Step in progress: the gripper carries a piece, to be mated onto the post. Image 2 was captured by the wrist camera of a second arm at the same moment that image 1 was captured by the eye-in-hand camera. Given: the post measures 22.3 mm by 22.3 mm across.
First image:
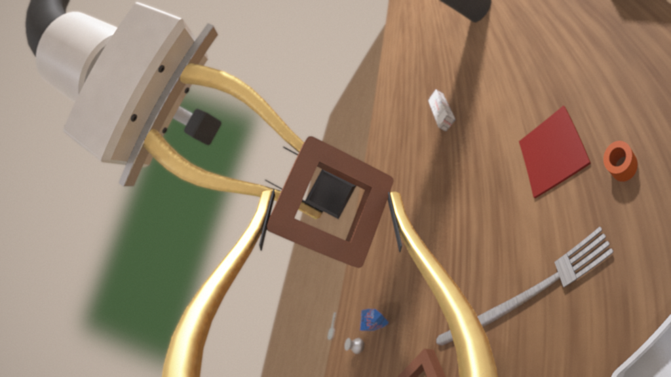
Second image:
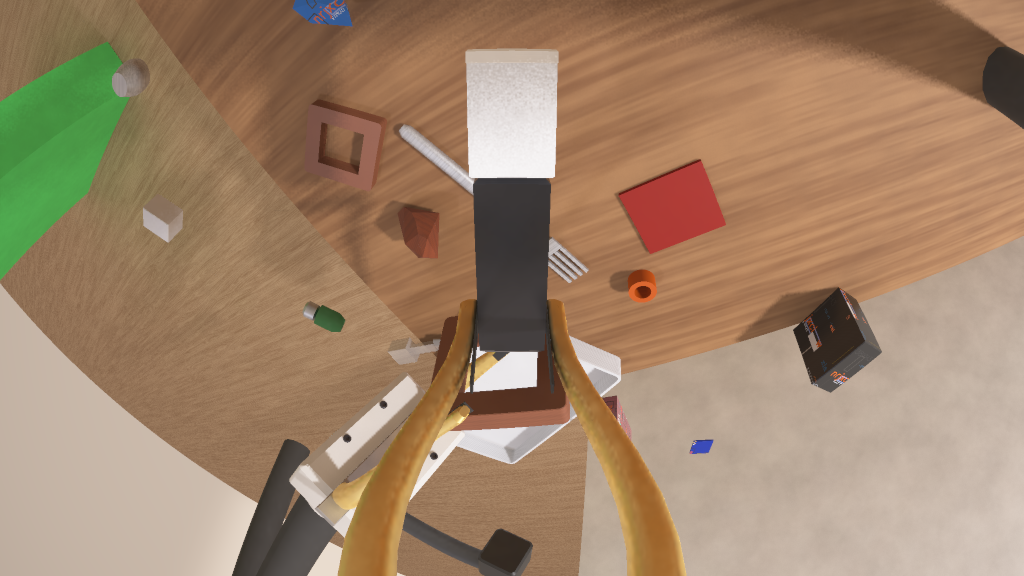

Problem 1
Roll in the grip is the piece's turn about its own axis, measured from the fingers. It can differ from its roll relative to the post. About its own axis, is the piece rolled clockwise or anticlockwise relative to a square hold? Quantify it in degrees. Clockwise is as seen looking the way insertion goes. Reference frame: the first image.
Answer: clockwise, 22°
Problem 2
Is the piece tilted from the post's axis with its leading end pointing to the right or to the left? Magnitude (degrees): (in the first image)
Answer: left, 17°
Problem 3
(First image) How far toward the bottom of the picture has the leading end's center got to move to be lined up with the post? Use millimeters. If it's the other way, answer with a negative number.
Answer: -6
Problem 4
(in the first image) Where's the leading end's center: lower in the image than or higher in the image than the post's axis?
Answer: lower
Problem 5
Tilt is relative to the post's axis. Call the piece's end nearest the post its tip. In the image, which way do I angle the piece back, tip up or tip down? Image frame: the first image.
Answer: Tip up
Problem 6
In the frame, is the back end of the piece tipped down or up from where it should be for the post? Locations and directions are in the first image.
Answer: up
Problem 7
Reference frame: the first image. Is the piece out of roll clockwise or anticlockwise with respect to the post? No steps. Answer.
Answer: anticlockwise
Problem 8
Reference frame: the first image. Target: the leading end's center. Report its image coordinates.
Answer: x=329, y=203
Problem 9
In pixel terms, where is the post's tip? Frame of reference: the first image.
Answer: x=330, y=193
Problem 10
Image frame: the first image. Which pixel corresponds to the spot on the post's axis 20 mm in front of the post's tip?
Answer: x=329, y=191
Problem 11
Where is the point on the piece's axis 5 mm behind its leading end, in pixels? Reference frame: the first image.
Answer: x=332, y=203
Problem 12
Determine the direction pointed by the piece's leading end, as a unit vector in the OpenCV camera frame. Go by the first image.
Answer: [-0.30, 0.14, 0.94]
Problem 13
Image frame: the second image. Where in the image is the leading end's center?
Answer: x=497, y=357
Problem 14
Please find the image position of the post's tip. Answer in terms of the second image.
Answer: x=511, y=337
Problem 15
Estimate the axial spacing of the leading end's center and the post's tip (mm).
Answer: 11 mm
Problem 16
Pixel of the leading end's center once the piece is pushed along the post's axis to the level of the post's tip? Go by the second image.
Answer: x=497, y=333
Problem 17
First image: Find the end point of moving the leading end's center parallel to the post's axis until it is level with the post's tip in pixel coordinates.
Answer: x=330, y=203
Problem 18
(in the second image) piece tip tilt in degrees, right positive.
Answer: -13
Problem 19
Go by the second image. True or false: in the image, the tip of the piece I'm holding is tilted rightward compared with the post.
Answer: False
